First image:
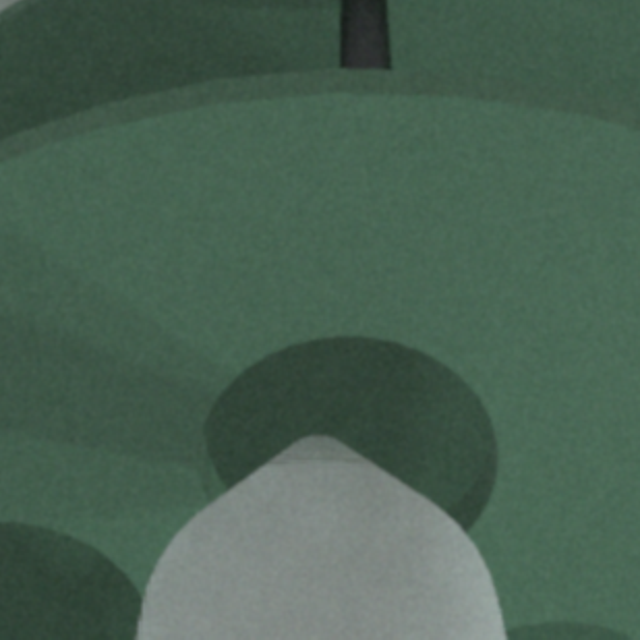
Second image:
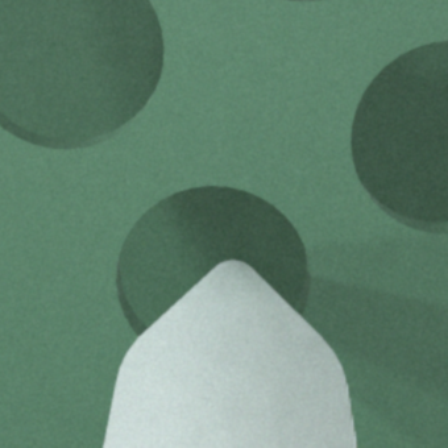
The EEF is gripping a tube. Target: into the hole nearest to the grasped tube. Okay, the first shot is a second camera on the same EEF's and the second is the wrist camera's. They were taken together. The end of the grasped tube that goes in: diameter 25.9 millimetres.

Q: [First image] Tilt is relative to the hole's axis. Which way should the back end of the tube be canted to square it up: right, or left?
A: It should be canted left.
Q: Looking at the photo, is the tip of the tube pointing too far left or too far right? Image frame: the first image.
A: It's pointing too far left.
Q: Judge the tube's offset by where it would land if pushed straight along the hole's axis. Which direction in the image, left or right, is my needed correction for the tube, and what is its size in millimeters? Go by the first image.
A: Right, 2.7 mm
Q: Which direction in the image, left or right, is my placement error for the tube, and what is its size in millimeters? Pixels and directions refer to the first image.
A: Left, 2.7 mm
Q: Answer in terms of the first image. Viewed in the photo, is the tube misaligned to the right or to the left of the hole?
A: Left
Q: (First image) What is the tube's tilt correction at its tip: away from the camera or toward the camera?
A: The tip needs 10.5° toward the camera.
